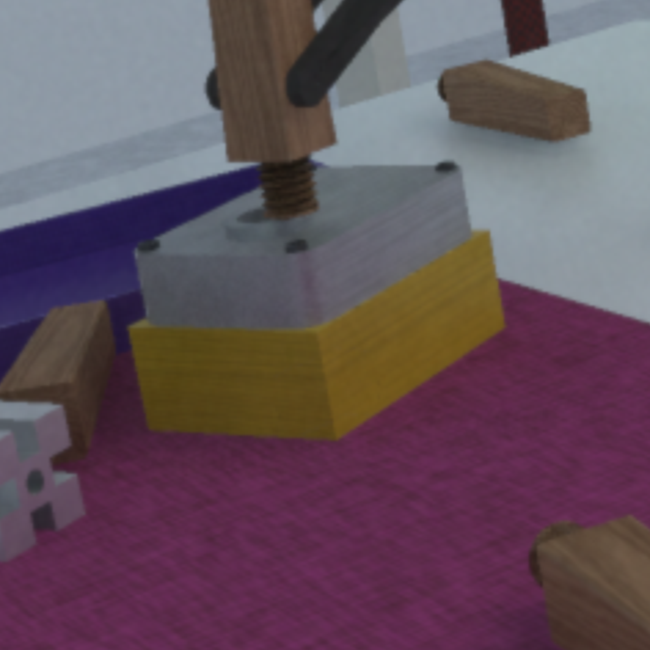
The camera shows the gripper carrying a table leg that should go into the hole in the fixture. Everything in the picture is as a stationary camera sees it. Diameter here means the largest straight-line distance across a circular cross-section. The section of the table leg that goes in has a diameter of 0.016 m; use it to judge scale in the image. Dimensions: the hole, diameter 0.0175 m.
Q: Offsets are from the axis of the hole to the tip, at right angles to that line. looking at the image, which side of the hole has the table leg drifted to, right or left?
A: right

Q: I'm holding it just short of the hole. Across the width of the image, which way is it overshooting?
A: To the right.

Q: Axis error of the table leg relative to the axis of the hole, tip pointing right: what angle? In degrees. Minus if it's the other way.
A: -1

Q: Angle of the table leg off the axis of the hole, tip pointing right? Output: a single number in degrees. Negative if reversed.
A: -1

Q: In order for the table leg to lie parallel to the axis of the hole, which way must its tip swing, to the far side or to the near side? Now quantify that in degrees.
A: Far side, 3°

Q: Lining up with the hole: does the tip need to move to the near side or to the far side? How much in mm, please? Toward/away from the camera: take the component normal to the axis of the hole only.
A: Unclear from this view: probably between 4.0 mm to the far side and 18.0 mm to the far side. A closer look or another angle would help.

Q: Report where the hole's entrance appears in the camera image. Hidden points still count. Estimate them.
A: [267, 213]

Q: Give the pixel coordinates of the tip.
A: [292, 213]

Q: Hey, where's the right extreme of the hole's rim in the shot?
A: [297, 208]

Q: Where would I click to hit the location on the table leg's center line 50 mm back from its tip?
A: [264, 34]

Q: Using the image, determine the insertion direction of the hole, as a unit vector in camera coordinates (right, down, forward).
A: [0.15, 0.96, 0.22]

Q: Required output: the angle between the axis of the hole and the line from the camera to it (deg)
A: 77°

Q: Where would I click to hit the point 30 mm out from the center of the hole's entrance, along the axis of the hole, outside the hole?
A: [248, 110]

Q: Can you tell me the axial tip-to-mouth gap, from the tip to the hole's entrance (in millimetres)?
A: 1.3 mm

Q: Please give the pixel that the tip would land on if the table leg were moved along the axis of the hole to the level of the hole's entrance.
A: [292, 217]
